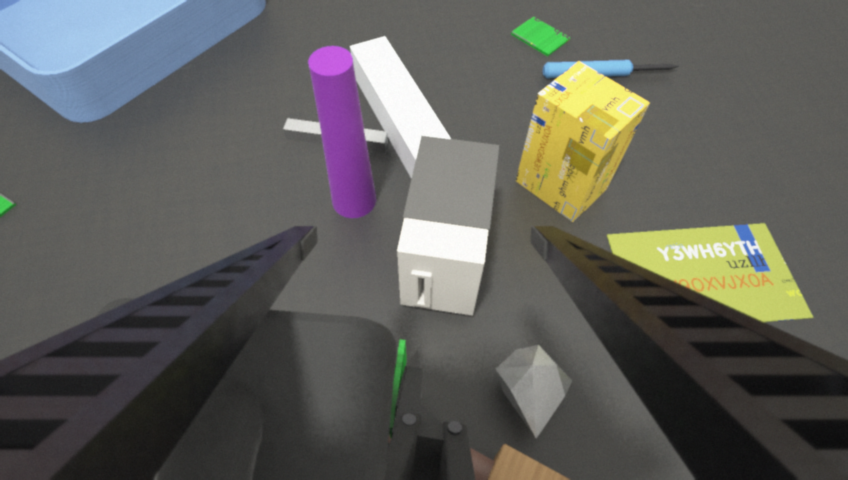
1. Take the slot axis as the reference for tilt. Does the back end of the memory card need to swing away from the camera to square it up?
No

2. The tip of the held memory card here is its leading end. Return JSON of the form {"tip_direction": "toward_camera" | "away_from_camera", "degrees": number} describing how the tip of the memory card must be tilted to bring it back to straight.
{"tip_direction": "away_from_camera", "degrees": 2}

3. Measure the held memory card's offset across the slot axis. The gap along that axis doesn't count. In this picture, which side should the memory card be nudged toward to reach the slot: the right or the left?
It should be nudged toward the right.

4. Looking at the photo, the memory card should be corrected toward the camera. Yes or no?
No

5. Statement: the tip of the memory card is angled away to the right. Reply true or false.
false

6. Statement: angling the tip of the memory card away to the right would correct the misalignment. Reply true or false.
true
